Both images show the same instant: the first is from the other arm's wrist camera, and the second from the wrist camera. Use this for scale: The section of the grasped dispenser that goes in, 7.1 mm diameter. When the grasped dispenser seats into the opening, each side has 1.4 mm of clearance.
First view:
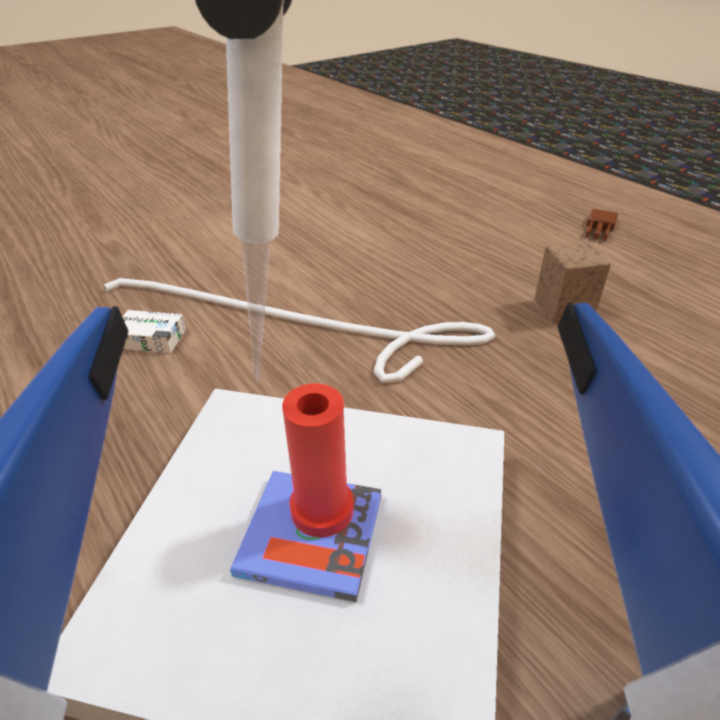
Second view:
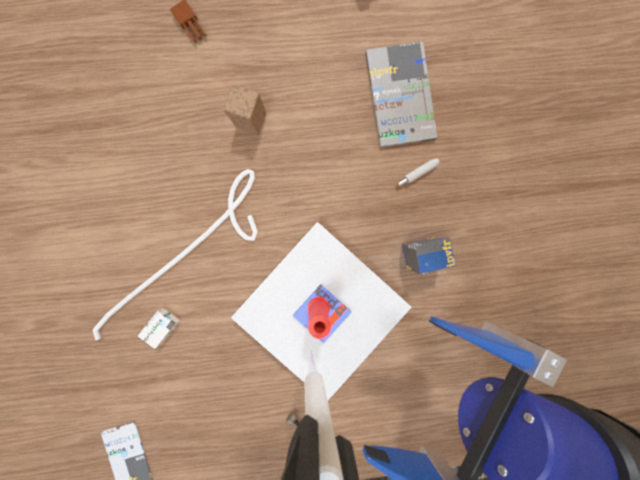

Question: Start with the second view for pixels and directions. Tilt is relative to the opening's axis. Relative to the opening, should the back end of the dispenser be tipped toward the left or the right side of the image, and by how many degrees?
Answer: Toward the left side, 3 degrees

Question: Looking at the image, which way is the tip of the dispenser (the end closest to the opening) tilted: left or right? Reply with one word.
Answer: left

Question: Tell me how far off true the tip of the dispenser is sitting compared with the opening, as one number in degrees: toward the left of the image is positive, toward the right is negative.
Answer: 3°

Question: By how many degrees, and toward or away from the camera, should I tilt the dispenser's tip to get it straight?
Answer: 6 degrees, toward the camera.

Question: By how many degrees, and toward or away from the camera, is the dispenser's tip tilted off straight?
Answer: 6 degrees, away from the camera.

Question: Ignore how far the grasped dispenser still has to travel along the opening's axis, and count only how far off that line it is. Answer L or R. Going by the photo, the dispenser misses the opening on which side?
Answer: L

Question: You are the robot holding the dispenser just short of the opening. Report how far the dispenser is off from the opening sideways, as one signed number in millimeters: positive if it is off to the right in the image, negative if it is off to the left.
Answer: -7.2 mm

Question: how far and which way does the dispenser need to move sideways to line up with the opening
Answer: 7.2 mm right

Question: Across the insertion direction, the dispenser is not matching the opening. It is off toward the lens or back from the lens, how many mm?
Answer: Back from the lens, 14.0 mm.
